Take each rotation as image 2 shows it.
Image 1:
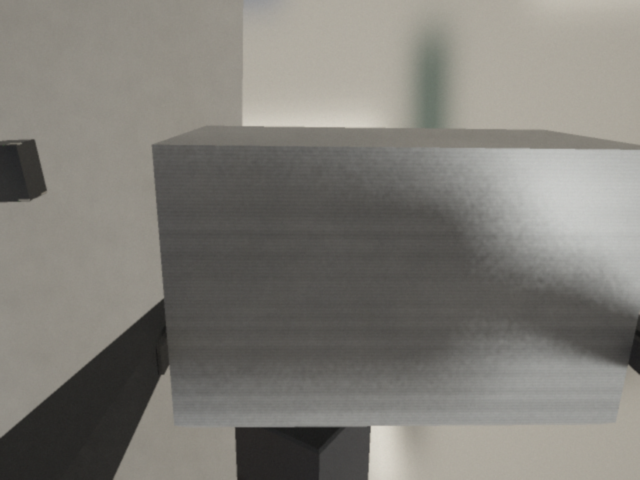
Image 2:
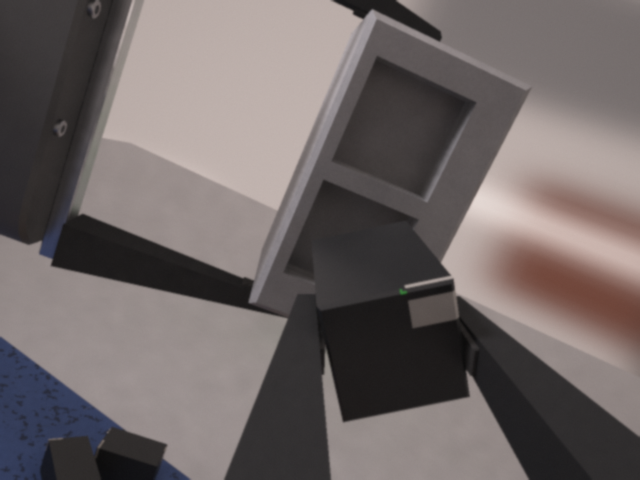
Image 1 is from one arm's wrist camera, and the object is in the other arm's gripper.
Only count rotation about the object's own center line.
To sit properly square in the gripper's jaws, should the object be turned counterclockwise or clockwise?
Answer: clockwise
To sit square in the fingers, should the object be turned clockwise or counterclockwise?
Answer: clockwise
